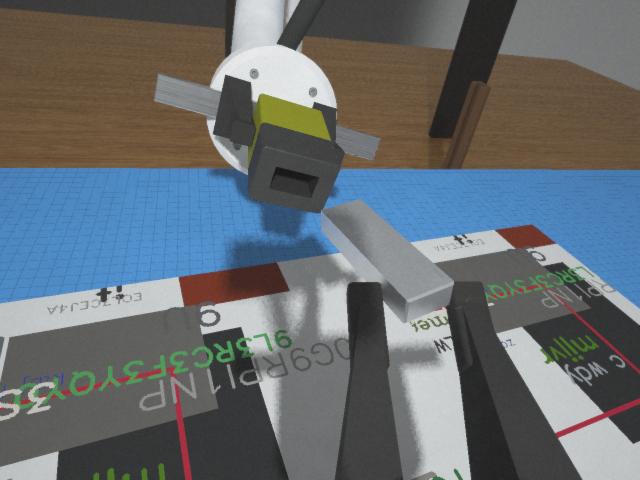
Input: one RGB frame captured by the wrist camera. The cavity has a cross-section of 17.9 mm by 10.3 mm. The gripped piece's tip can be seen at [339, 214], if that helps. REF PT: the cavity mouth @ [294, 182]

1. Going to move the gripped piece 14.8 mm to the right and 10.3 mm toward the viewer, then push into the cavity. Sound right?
No. That move goes the wrong way. Swing the gripped piece's rear end 19.0 degrees to the left, pivoting on its tip. Turn it 20.4 degrees clockwise, as seen from its rear end. Shift the gripped piece 14.8 mm to the left and 10.3 mm toward the viewer. Then guide it straight in.

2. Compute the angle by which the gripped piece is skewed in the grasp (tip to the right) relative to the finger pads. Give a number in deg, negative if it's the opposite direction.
-25.0

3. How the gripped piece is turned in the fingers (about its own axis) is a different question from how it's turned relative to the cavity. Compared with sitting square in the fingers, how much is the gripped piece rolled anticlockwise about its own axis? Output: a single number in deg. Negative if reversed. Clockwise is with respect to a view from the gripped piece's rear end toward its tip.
+2.2

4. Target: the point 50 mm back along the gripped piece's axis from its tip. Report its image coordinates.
[418, 292]

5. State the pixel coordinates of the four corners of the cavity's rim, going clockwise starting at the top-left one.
[276, 166], [319, 177], [311, 198], [268, 188]

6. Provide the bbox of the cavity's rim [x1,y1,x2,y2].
[268, 166, 319, 198]

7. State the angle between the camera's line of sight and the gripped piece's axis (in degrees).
42.2 degrees

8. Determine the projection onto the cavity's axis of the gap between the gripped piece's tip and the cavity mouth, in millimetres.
13.0 mm

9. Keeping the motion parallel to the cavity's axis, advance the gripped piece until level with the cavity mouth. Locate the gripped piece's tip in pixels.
[334, 195]

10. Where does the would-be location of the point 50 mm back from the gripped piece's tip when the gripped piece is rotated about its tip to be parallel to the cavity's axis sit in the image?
[368, 312]

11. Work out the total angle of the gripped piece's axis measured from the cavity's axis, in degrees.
19.0 degrees
